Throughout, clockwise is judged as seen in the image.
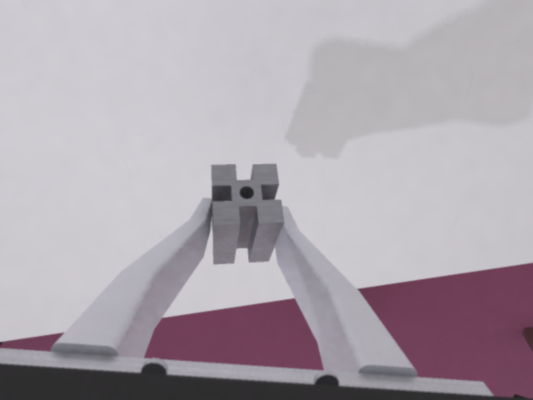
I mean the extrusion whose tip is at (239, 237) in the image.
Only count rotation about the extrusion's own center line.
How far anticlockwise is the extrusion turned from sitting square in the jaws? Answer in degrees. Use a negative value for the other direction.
9
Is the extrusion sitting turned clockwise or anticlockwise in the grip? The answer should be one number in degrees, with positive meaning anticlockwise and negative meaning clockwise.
9
